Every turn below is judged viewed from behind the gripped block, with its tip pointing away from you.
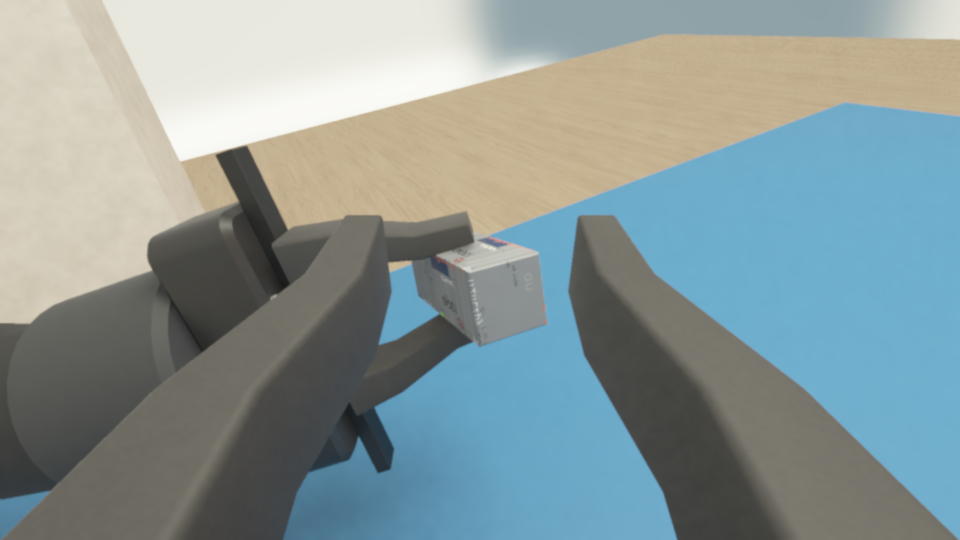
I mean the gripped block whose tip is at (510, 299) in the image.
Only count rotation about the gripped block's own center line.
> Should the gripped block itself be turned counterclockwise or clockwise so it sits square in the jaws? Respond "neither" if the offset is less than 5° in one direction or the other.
clockwise
